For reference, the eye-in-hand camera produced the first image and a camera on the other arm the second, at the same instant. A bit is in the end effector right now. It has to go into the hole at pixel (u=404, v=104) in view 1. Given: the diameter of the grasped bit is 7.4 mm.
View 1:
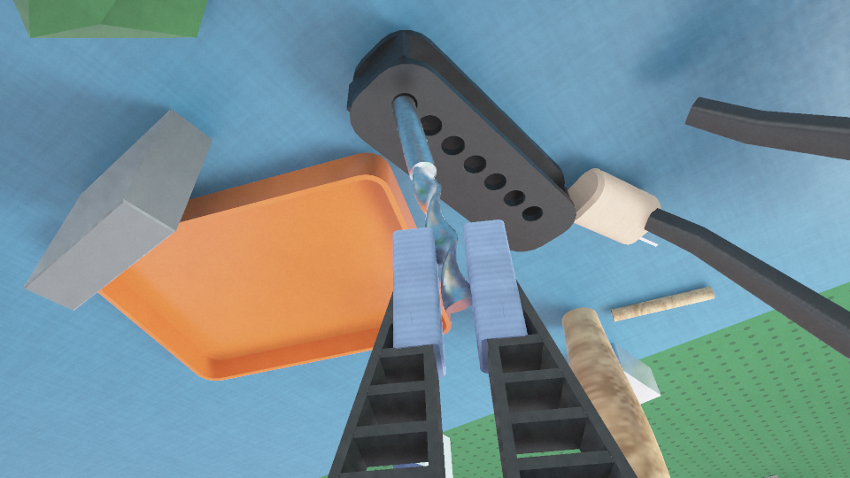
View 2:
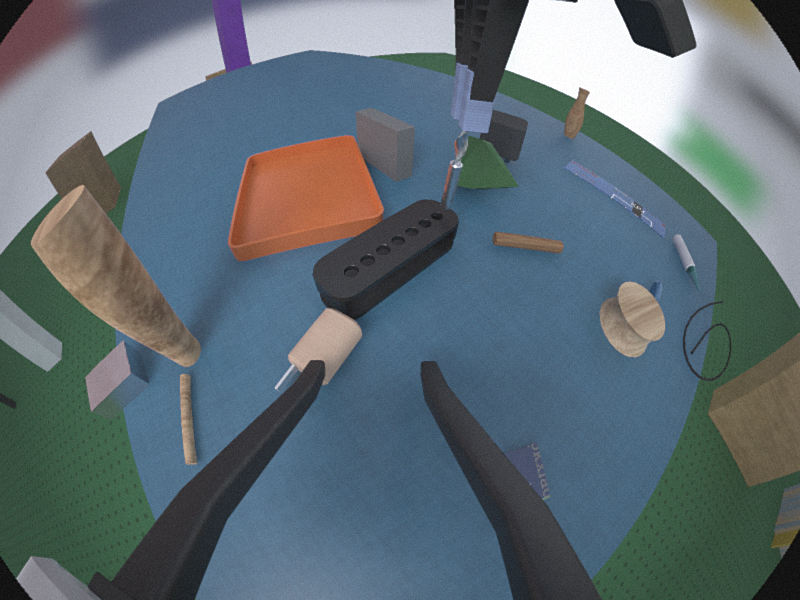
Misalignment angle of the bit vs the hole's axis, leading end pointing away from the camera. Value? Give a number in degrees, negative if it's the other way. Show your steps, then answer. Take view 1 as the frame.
If it were straight, the bit would be seen about 32° from end-on
It's seen about 31° from end-on
Its tail end leans 32 - 31 = 1° towards the camera, so its leading end points away from the camera
Answer: +1
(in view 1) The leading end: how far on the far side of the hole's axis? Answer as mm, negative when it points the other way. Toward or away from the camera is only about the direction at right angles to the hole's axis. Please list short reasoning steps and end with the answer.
View 1: leading end at (403, 105), hole at (404, 104)
View 2: leading end at (445, 206), hole at (437, 215)
Let g be the gap along the axis, d the offset away from view 1's camera, and s the offset to the right in view 1
s ≈ -0.5 mm
In view 1 it looks 0.1 mm out along the axis: 0.52 g + 0.85 d = 0.1
In view 2 it looks 6.9 mm out along the axis: 0.78 g - 0.11 d - 0.62 s = 6.9
Solving: g = 7.8 mm, d = -4.6 mm
Answer: -4.6
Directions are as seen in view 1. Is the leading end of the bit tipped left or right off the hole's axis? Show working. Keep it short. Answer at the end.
Leading end at (403, 105)
50 mm back along its center line: (433, 207)
If it were straight, that would be at (406, 213)
The difference has a component of 27.1 px right
At about 4.03 px/mm, that's 27.1 / 4.03 = 6.7 mm
Its tail end leans asin(6.7 / 50) = 8° that way, so its leading end points left
Answer: Left
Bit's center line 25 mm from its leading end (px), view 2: (452, 178)
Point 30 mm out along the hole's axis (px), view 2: (442, 178)
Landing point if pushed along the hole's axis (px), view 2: (443, 215)
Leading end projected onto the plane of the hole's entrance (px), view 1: (402, 92)
